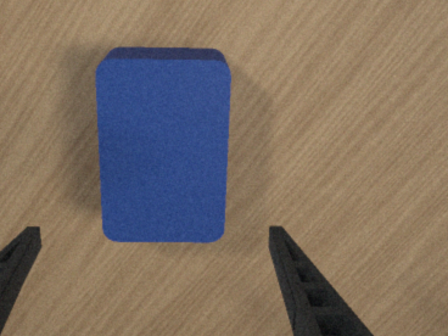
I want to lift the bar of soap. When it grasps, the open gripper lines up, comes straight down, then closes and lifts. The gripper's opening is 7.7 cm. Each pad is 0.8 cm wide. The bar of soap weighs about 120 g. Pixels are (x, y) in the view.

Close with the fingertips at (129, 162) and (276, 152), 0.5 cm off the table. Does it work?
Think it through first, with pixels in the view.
Way in: a finger hits the bar of soap at (123, 176).
Answer: No.
